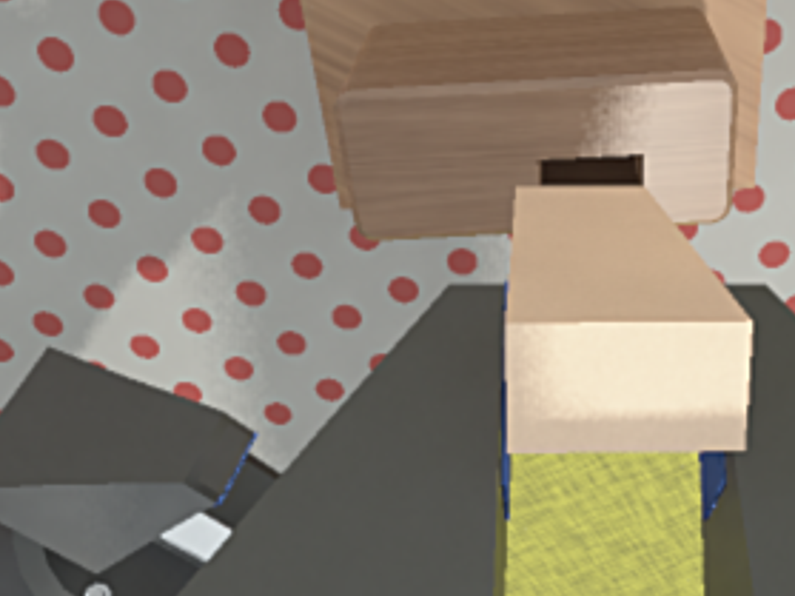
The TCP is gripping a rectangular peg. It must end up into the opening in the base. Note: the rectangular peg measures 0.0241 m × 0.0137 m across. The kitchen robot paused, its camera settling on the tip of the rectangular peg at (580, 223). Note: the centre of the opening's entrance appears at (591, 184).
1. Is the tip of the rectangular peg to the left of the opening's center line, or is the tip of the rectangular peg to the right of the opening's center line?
Left

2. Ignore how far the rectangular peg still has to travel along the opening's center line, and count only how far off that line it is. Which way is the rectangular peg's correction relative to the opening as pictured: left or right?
Right

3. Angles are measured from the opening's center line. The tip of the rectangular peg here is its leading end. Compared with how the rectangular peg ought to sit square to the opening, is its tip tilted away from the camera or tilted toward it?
Away from the camera

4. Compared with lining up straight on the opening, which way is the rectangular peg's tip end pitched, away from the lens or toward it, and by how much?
Away from the lens, 17°

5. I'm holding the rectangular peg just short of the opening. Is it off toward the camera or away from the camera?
It's off toward the camera.

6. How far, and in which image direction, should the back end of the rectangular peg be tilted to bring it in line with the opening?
2° to the left

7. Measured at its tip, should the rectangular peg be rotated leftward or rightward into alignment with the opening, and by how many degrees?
Rightward, 2°
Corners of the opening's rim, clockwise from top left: (537, 159), (644, 153), (644, 209), (541, 214)
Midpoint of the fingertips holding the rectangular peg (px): (604, 308)
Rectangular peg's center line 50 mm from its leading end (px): (598, 286)
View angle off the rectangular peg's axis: 11°
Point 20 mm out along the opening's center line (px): (595, 224)
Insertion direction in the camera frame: [0.00, -0.56, 0.83]
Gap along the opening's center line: 0.043 m
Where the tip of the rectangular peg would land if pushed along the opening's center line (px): (573, 133)
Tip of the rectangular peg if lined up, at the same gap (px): (601, 280)
